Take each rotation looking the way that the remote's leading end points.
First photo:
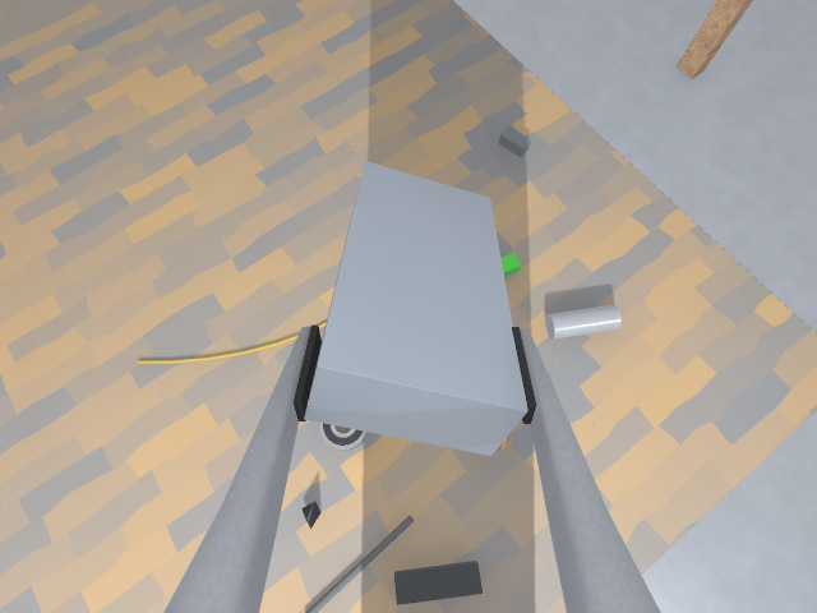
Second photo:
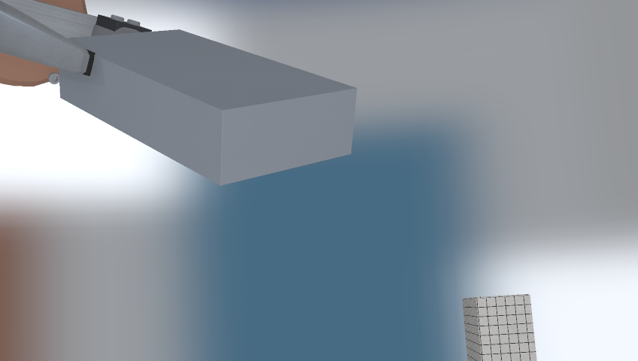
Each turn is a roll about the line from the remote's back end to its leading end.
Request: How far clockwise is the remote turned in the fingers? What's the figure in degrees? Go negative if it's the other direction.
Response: +17
